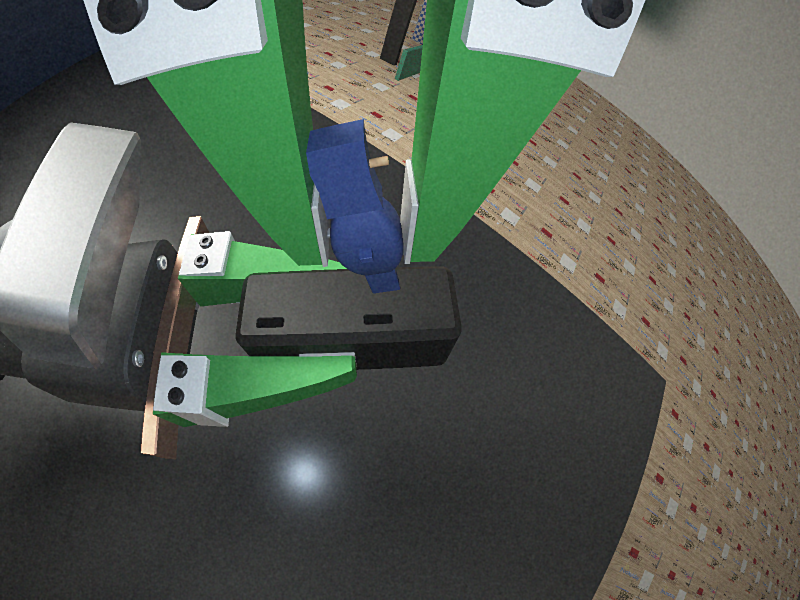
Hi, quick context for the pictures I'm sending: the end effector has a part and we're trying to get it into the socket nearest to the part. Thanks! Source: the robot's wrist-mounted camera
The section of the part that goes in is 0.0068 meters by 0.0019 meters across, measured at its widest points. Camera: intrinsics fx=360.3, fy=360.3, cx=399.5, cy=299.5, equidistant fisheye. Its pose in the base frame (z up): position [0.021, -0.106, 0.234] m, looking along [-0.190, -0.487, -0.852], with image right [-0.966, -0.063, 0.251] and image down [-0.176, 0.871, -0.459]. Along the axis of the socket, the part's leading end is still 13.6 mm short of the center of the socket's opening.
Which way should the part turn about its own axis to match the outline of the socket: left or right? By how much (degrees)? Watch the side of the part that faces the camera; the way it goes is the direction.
0°
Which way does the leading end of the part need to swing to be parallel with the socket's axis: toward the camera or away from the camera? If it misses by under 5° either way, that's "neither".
neither
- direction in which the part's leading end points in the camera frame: [0.15, 0.47, 0.87]
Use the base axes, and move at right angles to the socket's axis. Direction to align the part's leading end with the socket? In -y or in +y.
+y
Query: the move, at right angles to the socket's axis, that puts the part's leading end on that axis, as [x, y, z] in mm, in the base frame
[1.6, 1.7, -0.3]
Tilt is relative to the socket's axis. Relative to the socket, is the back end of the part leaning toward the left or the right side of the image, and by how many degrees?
Toward the left side, 12 degrees
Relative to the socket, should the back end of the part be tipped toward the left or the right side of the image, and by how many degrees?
Toward the right side, 12 degrees
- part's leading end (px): [386, 288]
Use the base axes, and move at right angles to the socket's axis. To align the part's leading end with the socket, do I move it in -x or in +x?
+x
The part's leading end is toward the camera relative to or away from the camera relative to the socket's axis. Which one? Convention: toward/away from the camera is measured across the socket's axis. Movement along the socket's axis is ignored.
away
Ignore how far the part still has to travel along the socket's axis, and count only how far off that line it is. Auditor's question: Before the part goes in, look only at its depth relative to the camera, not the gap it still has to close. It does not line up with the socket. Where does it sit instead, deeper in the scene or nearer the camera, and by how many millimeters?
Deeper in the scene, 1.6 mm
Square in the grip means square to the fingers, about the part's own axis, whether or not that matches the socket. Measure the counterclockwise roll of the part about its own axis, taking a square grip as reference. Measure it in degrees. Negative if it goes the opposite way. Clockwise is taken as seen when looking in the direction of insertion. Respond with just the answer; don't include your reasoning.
0
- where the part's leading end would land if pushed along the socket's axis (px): [384, 314]
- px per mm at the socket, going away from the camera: 3.3
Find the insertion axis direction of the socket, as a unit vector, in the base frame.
[-0.19, 0.00, -0.98]
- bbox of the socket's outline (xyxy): [363, 313, 393, 324]
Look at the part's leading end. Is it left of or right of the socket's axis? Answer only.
right
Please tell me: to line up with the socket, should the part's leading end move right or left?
left
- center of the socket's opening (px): [378, 319]
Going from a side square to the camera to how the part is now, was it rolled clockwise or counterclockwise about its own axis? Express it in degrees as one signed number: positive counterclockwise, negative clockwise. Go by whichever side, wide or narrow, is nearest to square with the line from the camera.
-14
